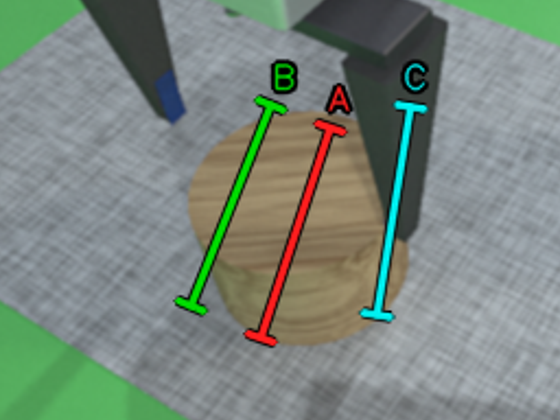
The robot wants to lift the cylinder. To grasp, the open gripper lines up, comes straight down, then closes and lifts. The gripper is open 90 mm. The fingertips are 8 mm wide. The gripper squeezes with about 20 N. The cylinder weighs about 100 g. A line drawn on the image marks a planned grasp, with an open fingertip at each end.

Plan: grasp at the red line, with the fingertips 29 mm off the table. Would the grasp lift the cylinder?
Yes.
